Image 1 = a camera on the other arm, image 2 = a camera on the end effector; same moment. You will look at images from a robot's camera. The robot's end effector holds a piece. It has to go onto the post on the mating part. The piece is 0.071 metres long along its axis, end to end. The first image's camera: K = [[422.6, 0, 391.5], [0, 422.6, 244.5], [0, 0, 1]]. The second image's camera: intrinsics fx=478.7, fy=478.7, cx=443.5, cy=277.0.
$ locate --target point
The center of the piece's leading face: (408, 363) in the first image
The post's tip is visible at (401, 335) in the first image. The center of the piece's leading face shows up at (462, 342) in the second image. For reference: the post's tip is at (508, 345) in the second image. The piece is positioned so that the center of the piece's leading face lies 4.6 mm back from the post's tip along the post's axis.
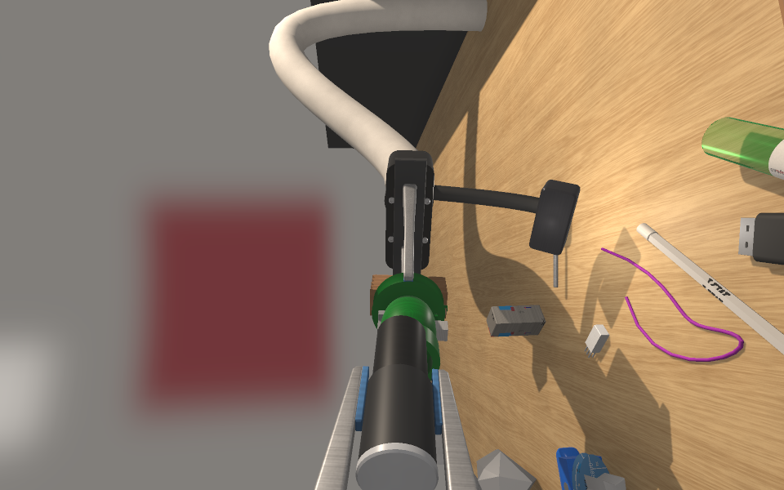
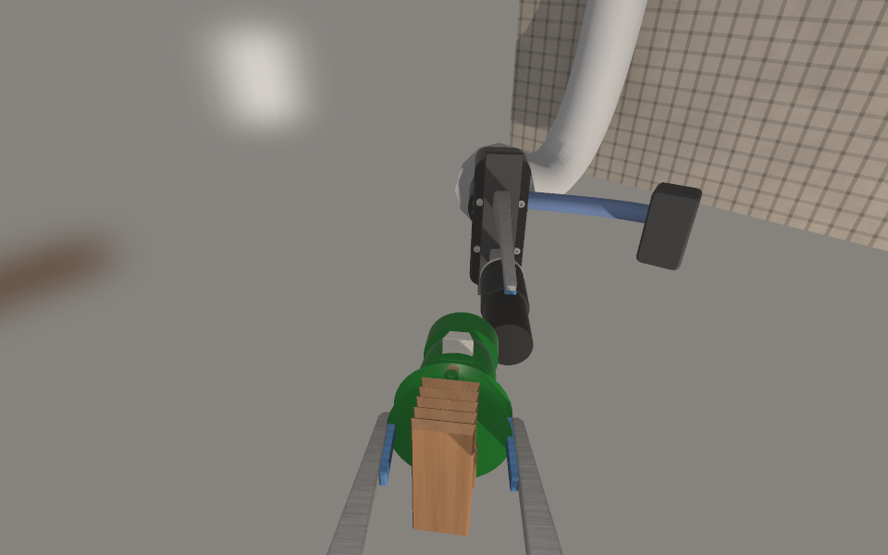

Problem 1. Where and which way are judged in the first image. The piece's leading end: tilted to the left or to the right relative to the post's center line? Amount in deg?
0°
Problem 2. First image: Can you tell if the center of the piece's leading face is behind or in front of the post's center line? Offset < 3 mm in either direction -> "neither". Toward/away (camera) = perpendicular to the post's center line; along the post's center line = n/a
Behind
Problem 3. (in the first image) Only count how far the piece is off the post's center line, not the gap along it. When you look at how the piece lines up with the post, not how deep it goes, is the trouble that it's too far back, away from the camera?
Yes
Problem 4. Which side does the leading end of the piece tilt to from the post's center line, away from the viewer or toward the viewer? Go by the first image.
Toward
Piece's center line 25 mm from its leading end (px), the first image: (408, 331)
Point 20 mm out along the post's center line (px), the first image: (402, 308)
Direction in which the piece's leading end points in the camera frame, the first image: [-0.04, 0.39, -0.92]
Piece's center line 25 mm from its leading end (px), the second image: (456, 381)
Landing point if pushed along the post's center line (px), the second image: (463, 336)
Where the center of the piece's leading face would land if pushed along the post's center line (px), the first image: (407, 370)
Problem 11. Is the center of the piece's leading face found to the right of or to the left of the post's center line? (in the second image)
Left
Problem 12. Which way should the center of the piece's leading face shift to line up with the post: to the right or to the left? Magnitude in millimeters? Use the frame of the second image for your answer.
18.8 mm right
